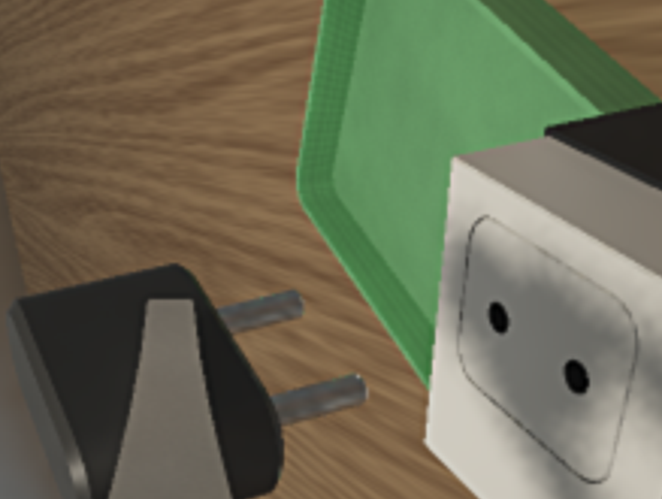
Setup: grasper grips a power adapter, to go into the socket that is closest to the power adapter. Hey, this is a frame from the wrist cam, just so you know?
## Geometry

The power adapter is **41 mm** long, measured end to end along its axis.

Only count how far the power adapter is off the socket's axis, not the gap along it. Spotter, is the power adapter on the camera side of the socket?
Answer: Yes
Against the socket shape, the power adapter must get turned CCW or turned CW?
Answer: CCW
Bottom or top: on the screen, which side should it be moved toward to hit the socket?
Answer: bottom
